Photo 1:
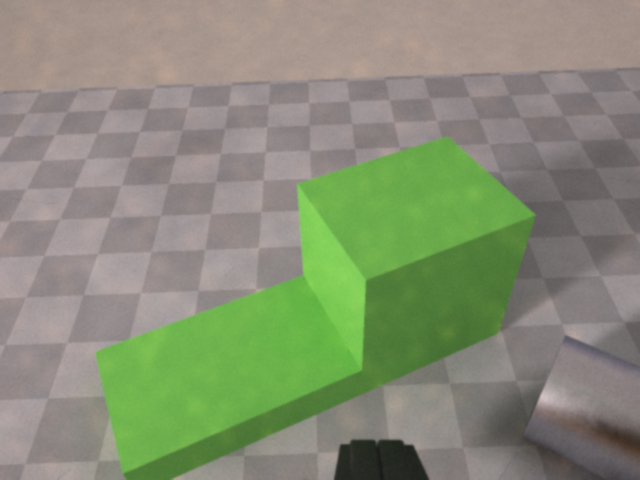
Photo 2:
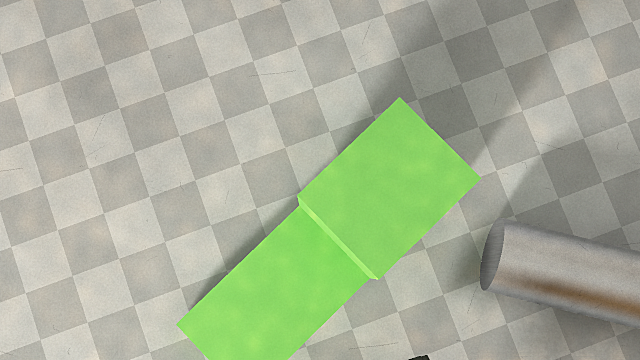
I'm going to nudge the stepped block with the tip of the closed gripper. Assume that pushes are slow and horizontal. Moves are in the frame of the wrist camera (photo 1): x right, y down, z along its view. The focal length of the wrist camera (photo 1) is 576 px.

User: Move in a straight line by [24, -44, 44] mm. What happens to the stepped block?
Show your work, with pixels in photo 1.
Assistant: The push goes from [376, 470] to [432, 291].
In photo 1, it goes mostly up.
The center of mass is at [360, 291]. Projected to the push's height, it's at [360, 273].
The push's line passes right of the center of mass.
Pushing up, right of the center of mass, turns it counterclockwise.
Answer: It slides, and turns counterclockwise by about 10° (seen from above).
